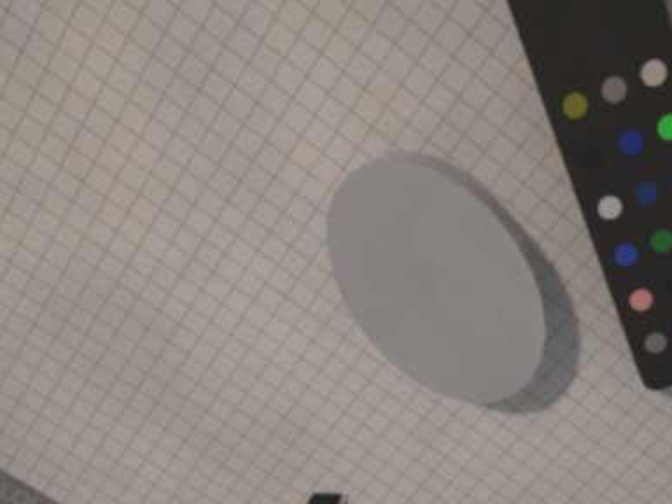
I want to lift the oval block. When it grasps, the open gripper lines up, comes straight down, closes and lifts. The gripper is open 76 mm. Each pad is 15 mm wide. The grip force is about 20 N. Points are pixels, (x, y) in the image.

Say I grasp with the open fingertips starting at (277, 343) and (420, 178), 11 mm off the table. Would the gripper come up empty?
Yes.
